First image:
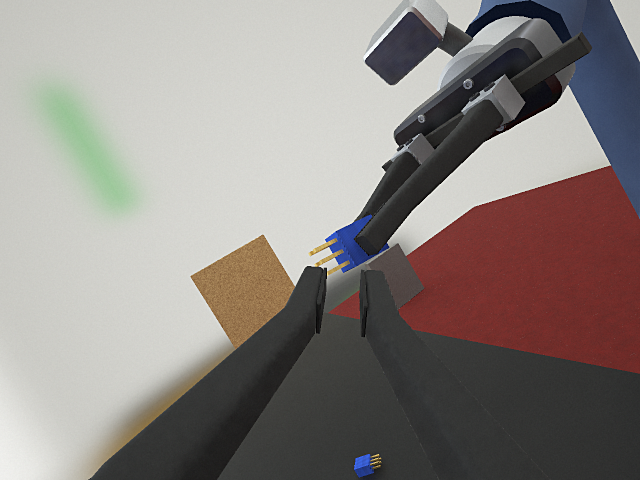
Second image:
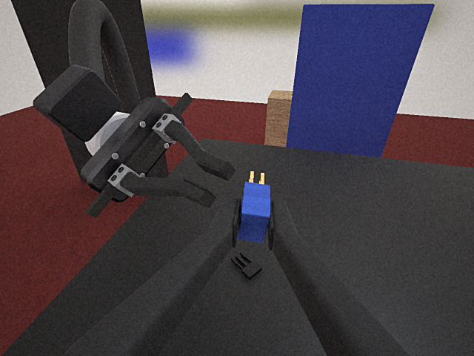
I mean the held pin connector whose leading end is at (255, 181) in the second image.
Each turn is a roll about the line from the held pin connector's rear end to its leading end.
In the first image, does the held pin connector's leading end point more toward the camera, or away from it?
Toward
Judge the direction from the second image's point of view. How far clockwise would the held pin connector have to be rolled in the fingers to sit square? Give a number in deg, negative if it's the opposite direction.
-6
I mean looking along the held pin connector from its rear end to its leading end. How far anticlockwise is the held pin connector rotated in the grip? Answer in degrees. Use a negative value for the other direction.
-6
